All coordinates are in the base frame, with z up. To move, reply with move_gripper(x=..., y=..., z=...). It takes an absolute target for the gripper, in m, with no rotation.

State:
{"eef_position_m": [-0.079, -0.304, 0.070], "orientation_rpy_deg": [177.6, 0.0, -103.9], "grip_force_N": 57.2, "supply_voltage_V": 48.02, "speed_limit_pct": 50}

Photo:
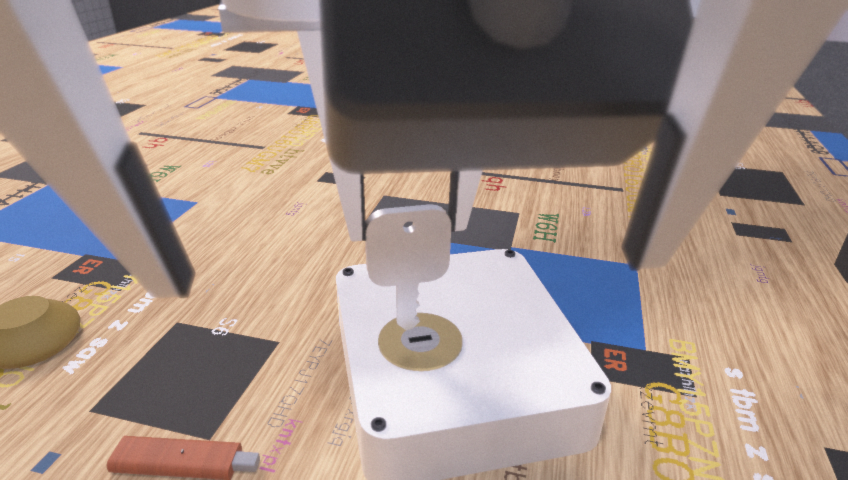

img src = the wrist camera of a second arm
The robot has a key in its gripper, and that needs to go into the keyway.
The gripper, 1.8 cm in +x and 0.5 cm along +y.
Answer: move_gripper(x=-0.061, y=-0.299, z=0.070)
